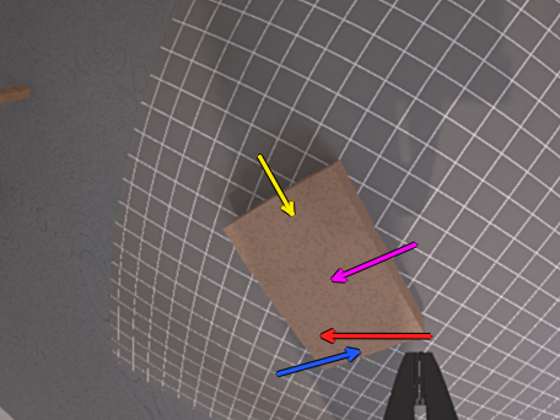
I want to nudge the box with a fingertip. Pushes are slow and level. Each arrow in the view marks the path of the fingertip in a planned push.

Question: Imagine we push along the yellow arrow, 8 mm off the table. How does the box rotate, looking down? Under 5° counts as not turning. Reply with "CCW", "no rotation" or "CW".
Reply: no rotation
